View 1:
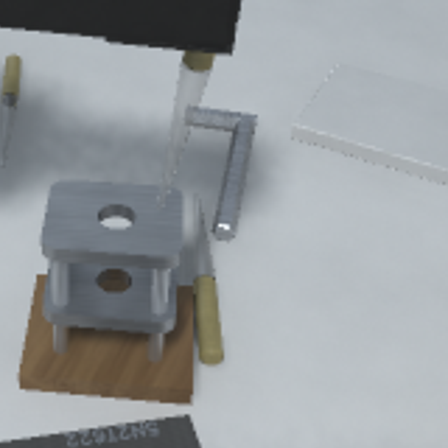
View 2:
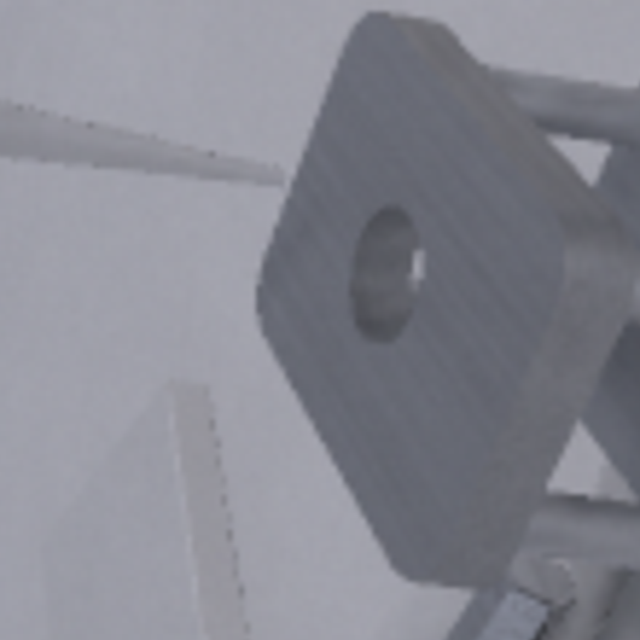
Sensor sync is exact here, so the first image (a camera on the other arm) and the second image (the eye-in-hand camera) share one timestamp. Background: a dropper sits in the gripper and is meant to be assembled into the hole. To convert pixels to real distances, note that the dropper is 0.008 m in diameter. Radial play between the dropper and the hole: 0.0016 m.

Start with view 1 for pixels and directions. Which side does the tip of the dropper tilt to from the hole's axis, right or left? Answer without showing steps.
left

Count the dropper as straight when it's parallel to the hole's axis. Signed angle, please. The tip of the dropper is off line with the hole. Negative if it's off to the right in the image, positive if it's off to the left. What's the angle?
8°

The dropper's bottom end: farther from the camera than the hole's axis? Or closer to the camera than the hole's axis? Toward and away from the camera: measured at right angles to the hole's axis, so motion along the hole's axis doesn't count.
closer

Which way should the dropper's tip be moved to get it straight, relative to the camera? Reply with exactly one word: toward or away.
away

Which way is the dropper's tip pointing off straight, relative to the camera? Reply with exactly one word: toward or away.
toward

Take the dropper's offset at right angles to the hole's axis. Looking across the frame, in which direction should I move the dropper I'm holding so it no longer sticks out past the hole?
To the left.

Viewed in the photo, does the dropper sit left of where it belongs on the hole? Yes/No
No

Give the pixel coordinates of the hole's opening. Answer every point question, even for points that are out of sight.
(116, 216)

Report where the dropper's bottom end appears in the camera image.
(159, 209)

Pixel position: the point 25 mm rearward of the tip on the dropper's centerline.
(177, 139)

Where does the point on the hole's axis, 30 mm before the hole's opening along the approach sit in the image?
(119, 134)

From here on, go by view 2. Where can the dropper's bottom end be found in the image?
(283, 178)

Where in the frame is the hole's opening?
(384, 275)

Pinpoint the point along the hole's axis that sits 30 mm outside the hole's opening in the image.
(21, 222)

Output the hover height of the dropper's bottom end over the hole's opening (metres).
0.005

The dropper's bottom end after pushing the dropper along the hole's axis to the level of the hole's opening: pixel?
(334, 186)

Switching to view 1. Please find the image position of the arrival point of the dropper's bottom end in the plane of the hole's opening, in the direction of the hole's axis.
(158, 221)

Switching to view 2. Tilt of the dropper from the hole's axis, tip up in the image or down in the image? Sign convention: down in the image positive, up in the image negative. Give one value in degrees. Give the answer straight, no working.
2

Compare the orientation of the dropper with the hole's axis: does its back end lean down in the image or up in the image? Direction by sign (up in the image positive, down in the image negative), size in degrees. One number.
2
